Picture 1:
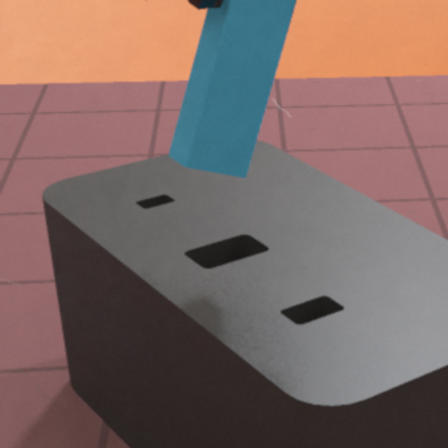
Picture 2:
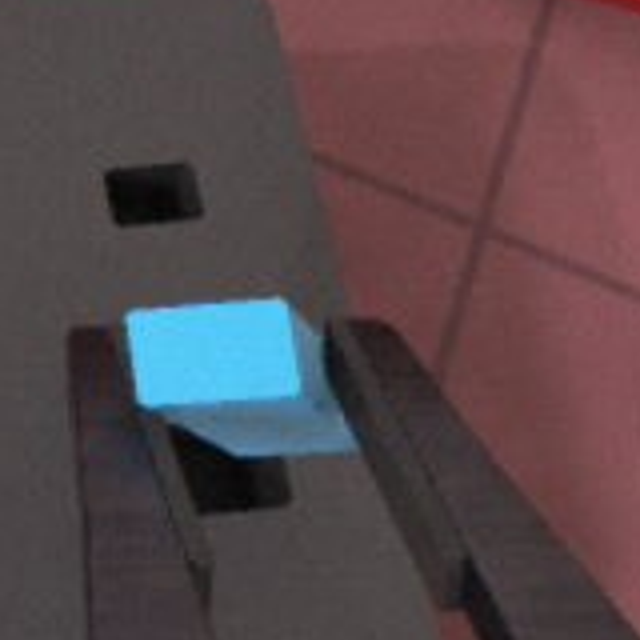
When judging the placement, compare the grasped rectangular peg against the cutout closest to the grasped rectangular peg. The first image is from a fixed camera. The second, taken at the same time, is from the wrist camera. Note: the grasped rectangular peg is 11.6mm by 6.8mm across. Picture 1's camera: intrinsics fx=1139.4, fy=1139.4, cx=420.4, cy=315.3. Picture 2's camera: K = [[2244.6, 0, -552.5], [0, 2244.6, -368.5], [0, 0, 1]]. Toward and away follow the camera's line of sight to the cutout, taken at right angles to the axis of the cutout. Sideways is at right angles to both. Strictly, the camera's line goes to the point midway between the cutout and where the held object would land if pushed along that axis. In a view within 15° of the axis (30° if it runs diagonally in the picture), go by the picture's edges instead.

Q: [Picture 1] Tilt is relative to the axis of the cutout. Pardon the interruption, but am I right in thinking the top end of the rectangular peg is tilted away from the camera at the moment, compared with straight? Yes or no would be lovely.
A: Yes
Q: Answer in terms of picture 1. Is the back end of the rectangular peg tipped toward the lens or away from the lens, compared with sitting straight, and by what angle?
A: Away from the lens, 11°
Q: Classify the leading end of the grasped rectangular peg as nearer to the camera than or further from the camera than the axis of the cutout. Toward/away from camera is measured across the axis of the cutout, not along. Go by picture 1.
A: nearer
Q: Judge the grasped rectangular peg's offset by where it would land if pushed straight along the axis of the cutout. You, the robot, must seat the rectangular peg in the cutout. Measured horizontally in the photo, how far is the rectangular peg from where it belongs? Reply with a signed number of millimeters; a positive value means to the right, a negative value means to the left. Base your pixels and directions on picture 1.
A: -2 mm
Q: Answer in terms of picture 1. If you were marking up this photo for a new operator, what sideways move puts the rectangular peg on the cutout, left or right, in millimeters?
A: Right, 2 mm
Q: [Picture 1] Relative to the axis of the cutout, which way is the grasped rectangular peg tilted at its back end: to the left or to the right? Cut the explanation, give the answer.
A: right
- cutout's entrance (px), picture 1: (227, 251)
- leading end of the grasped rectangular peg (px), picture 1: (207, 166)
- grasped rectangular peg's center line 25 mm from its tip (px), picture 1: (248, 17)
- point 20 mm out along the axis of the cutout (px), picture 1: (219, 143)
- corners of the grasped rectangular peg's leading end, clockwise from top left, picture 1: (166, 154), (228, 166), (247, 178), (184, 167)
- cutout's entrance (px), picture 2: (214, 466)
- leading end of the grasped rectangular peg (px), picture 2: (294, 412)
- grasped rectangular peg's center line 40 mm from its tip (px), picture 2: (221, 359)
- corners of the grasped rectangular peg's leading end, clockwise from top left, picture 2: (221, 378), (355, 368), (370, 449), (234, 457)
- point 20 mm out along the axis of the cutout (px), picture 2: (264, 438)
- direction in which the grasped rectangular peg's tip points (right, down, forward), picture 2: [0.44, 0.38, 0.81]
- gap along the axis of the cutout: 17 mm
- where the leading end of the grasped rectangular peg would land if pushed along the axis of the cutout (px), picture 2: (249, 439)
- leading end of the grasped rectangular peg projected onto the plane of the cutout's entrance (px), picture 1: (214, 261)
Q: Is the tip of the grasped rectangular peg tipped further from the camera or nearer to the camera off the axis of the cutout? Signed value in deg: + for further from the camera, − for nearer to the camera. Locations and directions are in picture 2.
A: +20
